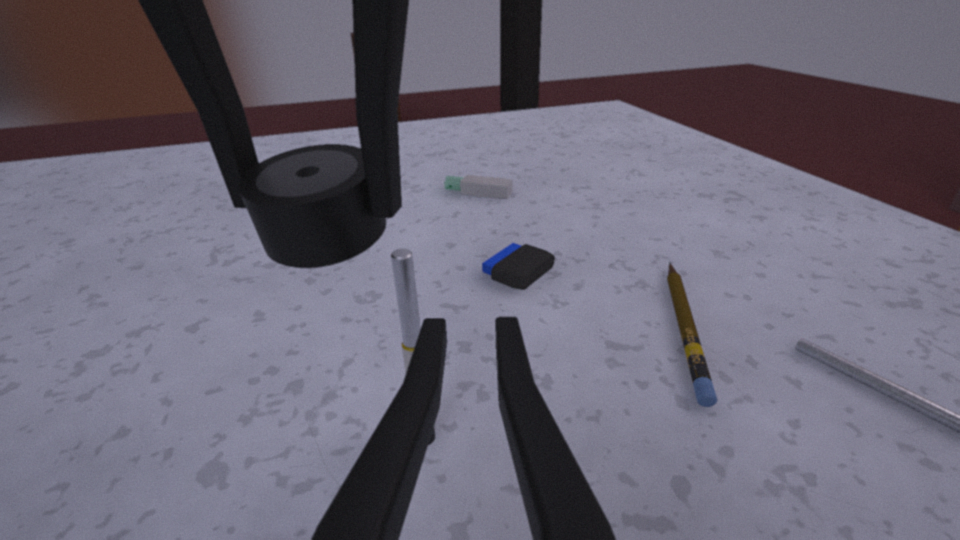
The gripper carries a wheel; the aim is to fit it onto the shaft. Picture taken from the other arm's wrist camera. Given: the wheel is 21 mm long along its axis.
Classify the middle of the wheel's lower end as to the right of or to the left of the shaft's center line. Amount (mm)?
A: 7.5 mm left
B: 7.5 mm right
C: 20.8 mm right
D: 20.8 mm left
D

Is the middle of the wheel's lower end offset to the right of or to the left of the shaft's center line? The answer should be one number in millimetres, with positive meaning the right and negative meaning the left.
-20.8

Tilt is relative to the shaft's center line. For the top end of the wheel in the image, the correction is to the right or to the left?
right

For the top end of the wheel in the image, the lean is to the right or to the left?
left

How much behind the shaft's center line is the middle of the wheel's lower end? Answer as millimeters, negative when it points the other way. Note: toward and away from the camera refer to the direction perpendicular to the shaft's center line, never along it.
15.4

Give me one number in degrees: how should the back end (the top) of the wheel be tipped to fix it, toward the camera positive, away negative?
-6°

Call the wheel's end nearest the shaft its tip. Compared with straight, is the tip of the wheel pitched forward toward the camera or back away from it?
The tip is pitched back away from the camera.

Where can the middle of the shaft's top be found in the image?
[401, 252]

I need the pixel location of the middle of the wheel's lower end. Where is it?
[327, 232]

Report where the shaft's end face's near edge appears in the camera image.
[402, 256]

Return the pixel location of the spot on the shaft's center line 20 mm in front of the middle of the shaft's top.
[393, 189]

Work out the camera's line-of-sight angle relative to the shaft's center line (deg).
61°

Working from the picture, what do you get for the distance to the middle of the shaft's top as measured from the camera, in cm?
14.5 cm

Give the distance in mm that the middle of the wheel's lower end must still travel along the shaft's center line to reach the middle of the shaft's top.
2.7 mm

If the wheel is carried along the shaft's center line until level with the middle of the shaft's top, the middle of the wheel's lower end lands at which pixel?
[328, 240]
